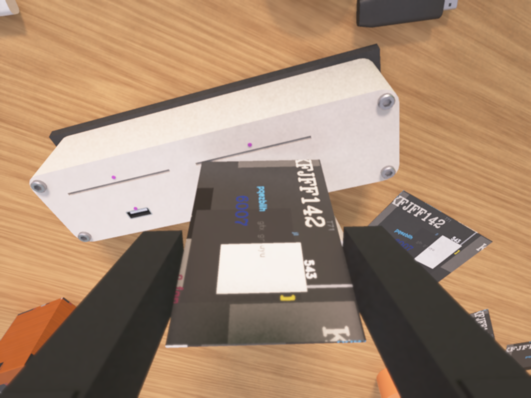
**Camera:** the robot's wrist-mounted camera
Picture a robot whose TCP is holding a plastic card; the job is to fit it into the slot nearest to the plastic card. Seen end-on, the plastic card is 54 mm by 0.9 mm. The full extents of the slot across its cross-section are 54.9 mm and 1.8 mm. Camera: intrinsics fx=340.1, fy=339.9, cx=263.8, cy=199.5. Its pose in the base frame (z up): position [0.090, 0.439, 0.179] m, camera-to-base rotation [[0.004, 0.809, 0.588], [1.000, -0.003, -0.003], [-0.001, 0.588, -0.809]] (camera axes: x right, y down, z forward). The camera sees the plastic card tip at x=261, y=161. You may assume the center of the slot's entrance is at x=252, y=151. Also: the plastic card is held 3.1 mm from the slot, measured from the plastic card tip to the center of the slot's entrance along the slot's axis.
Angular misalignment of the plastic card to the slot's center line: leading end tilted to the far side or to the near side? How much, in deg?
0°

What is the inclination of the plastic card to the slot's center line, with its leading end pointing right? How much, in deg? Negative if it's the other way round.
0

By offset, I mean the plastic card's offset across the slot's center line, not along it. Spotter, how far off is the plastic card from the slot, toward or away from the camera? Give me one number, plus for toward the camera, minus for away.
-3.4 mm

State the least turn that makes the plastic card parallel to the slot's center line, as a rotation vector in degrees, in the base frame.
[0, 0, 0]

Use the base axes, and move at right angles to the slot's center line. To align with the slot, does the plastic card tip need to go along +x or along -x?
-x

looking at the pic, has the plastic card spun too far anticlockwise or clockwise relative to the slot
clockwise

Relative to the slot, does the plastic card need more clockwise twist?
No.

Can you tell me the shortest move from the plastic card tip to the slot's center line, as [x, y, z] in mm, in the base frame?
[-3.4, -4.0, 0.4]

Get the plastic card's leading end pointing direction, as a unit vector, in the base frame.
[-0.09, -0.02, -1.00]

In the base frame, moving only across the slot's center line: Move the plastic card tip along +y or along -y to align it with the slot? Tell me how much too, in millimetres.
4.0 mm -y

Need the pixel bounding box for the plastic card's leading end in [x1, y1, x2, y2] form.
[204, 159, 316, 163]

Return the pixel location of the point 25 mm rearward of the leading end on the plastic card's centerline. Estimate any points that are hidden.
x=262, y=196

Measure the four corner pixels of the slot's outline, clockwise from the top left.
x=196, y=162, x=309, y=135, x=310, y=139, x=197, y=165

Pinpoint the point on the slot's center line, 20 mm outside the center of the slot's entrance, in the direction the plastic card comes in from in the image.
x=251, y=177

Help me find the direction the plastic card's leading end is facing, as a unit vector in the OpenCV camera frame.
[-0.02, -0.66, 0.75]

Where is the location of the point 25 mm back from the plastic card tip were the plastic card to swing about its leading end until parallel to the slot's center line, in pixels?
x=262, y=196

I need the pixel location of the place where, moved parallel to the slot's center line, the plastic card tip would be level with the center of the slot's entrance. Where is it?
x=260, y=157

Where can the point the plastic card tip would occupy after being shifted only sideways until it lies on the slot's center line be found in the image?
x=252, y=155
